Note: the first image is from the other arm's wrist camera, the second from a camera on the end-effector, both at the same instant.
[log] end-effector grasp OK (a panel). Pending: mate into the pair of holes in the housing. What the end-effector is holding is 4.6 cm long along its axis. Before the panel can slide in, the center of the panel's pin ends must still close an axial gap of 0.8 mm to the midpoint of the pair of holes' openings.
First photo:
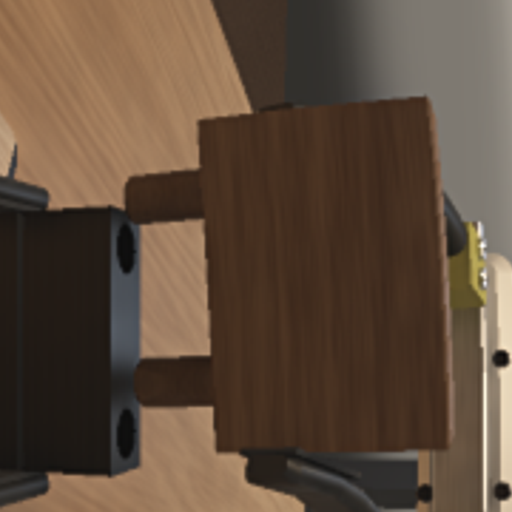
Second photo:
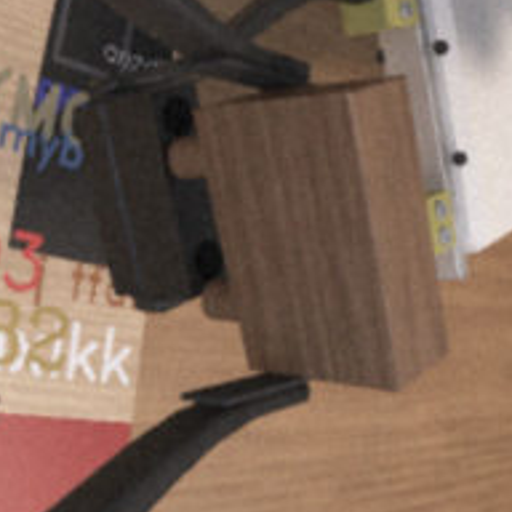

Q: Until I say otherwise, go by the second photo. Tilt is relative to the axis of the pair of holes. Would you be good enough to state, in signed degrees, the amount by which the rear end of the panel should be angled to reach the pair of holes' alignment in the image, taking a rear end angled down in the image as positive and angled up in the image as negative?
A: -2°

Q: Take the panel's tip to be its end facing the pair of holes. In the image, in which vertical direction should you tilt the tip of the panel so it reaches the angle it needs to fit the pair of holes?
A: Down

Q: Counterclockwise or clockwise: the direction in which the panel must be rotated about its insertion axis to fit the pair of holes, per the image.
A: clockwise

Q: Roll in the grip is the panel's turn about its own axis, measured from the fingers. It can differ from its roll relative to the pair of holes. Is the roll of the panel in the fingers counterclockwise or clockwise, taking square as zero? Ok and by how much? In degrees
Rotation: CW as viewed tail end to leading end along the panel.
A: Counterclockwise, 17°
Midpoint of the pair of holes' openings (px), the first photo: [126, 341]
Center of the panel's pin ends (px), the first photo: [136, 291]
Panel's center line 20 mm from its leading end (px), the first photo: [264, 283]
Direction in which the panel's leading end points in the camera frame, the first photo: [-0.91, 0.04, 0.41]
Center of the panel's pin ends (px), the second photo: [197, 230]
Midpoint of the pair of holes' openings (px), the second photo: [193, 189]
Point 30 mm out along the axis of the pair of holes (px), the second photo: [315, 178]
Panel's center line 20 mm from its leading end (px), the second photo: [277, 231]
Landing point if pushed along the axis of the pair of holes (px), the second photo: [194, 230]
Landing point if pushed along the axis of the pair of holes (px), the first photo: [131, 291]
